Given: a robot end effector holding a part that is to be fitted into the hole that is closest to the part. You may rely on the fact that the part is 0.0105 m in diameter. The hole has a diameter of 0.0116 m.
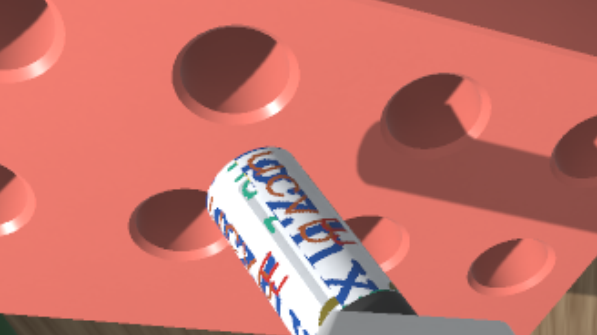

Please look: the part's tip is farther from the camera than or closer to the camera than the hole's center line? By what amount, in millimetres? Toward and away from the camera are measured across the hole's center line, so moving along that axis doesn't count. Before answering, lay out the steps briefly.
Tip at (251, 184), hole at (236, 77)
Gap along the axis ≈ 11.5 mm
Pushed straight in, it lands at (240, 109)
Its miss has a component of 31.8 px farther from the camera
Scale that way ≈ 7.24 px/mm
Offset = 31.8 / 7.24 = 4.4 mm
Answer: 4.4 mm farther
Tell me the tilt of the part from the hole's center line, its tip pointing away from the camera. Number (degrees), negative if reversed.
-2
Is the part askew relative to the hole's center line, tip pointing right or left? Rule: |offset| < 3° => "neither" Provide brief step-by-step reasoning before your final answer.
Tip at (251, 184)
10 mm back along its center line: (299, 250)
If it were straight, that would be at (261, 259)
The difference has a component of 38.9 px right
At about 10.35 px/mm, that's 38.9 / 10.35 = 3.8 mm
Its rear end leans asin(3.8 / 10) = 22° that way, so its tip points left
Answer: Left
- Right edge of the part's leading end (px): (294, 166)
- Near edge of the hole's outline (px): (230, 32)
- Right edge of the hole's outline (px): (290, 72)
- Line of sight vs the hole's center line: 40°
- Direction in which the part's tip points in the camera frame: [-0.55, -0.70, 0.45]
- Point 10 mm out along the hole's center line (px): (245, 143)
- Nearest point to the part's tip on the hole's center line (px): (247, 154)
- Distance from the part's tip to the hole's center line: 4.4 mm
